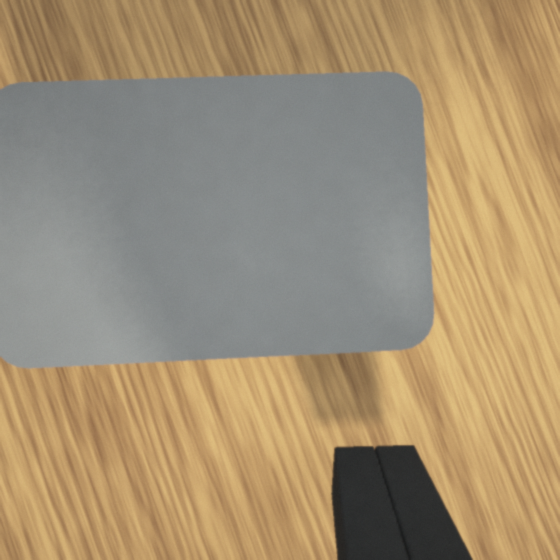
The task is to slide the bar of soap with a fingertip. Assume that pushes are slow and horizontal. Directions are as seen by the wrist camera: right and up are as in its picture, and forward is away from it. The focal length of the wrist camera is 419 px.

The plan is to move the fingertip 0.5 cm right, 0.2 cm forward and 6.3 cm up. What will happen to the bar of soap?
It slides, and turns counterclockwise by about 35° (seen from above).

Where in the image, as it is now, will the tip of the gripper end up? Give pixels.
[390, 197]

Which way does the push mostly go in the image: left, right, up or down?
up
